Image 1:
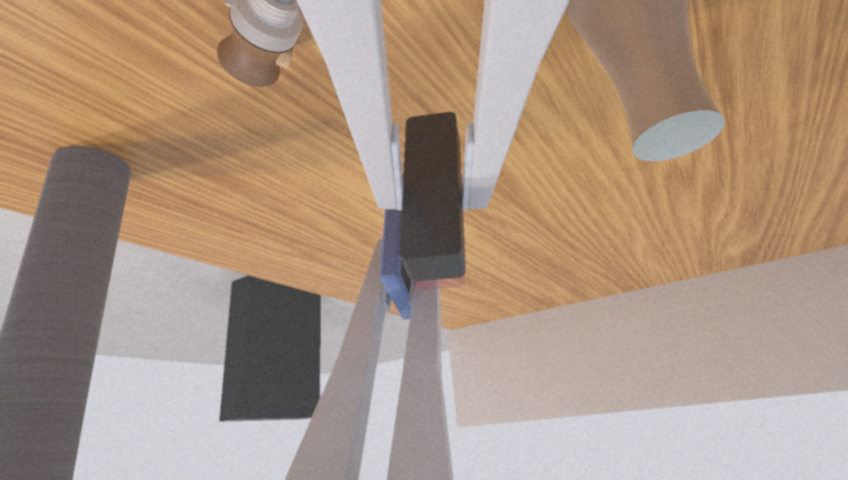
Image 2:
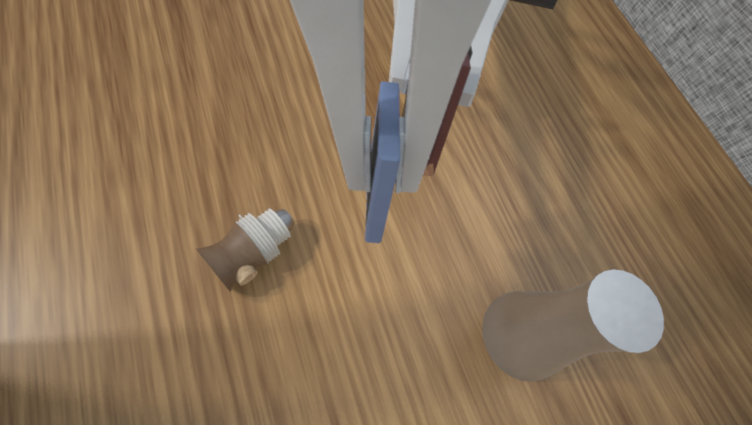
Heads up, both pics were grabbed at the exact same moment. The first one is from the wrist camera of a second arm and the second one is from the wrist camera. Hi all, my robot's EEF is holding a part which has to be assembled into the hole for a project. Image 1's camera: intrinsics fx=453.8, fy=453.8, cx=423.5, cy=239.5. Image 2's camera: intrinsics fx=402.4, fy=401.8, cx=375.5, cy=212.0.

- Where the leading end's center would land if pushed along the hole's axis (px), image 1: x=390, y=216
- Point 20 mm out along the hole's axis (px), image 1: x=447, y=246

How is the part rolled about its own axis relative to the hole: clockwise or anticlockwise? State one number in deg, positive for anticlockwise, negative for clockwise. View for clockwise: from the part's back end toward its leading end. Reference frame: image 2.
0

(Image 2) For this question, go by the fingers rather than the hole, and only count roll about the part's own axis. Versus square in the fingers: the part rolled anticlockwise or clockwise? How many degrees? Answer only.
Clockwise, 6 degrees
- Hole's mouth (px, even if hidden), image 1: x=440, y=218
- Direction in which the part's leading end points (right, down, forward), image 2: [0.02, -0.81, 0.58]
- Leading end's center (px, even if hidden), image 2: x=381, y=132
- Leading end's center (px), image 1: x=391, y=220
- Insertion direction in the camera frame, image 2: [0.03, -0.81, 0.58]
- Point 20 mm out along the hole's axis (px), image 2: x=432, y=163
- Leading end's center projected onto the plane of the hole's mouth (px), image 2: x=381, y=128

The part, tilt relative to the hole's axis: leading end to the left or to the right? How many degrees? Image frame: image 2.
Left, 1 degree

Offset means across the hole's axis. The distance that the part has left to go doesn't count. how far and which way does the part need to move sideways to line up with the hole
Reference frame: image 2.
20.4 mm right
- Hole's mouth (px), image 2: x=430, y=127
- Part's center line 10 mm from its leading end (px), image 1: x=397, y=234

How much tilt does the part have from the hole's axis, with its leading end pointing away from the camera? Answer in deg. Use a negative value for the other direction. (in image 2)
0

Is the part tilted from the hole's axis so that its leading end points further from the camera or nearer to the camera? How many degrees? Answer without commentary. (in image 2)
0 degrees
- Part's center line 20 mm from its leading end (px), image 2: x=380, y=168
